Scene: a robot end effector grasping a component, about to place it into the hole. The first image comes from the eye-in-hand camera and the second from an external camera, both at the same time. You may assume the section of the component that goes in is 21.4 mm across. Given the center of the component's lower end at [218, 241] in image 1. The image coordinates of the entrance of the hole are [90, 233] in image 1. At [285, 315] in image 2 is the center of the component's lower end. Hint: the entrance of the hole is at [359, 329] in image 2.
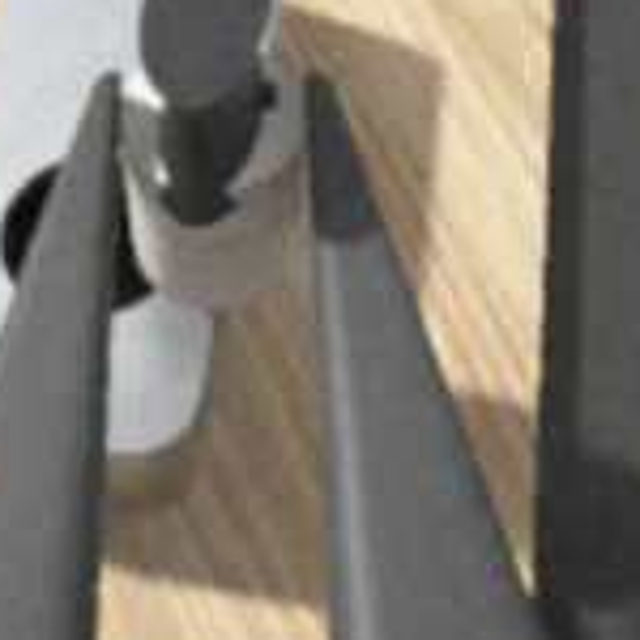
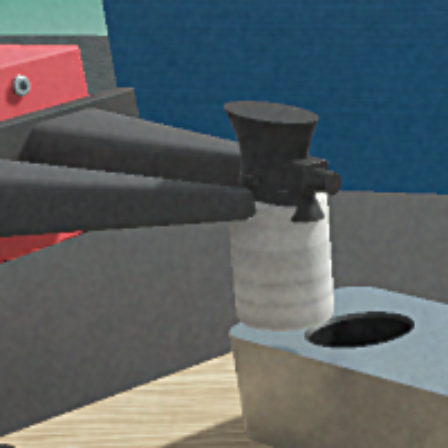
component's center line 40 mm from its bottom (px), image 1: [209, 43]
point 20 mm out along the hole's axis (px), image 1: [77, 157]
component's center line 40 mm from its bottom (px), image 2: [272, 140]
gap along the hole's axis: 8.4 mm
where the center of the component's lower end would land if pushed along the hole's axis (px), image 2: [290, 350]
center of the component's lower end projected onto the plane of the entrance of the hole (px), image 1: [218, 270]

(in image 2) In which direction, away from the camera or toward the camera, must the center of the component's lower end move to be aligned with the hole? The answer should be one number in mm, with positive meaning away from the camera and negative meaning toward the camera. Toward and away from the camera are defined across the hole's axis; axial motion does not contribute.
9.4

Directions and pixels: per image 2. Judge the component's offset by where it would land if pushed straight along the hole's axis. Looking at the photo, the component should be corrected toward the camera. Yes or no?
No

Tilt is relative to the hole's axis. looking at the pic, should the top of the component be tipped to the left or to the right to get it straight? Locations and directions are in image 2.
left

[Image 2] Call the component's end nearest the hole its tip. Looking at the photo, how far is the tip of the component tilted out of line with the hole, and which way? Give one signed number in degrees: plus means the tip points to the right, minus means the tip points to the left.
-4°

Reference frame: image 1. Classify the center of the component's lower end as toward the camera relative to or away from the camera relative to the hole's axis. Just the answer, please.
toward

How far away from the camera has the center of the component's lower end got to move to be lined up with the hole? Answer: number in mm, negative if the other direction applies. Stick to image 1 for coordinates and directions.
7.4

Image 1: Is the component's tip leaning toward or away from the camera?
It's leaning toward the camera.
